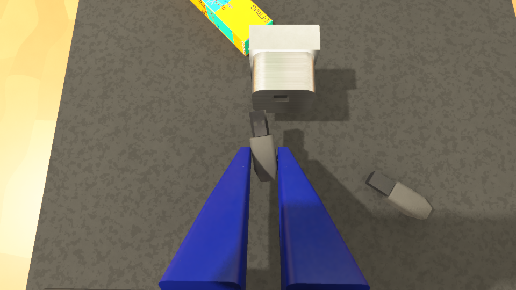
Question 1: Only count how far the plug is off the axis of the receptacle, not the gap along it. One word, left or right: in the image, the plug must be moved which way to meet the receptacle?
right
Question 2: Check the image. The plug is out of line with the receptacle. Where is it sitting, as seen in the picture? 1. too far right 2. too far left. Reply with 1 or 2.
2
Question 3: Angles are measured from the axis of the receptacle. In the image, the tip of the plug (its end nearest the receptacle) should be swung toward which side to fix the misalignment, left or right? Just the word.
right
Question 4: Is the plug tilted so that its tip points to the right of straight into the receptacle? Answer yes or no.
no
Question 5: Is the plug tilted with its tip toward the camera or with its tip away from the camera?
It's tilted 20° with its tip toward the camera.
